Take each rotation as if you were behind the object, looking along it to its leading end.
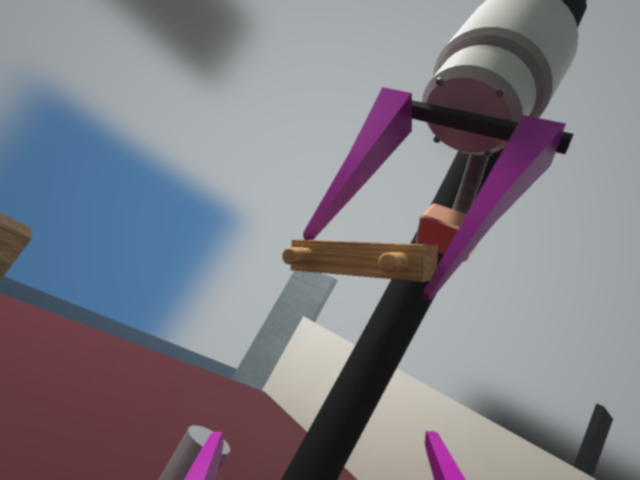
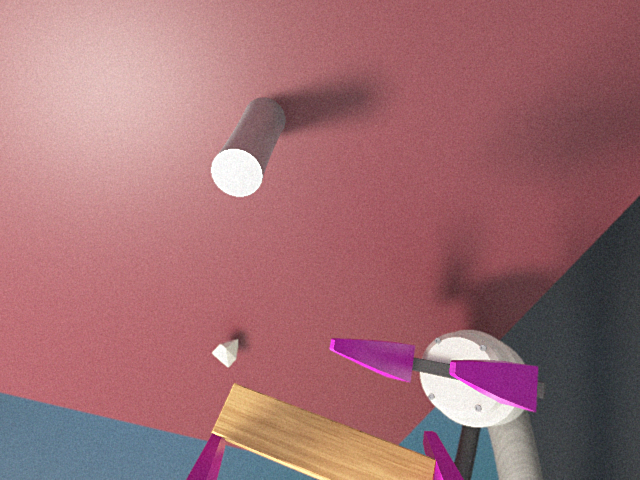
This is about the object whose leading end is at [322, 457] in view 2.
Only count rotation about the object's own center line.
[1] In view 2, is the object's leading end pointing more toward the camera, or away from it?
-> away
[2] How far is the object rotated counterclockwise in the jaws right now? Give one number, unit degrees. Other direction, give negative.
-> -20
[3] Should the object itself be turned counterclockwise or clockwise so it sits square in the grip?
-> counterclockwise
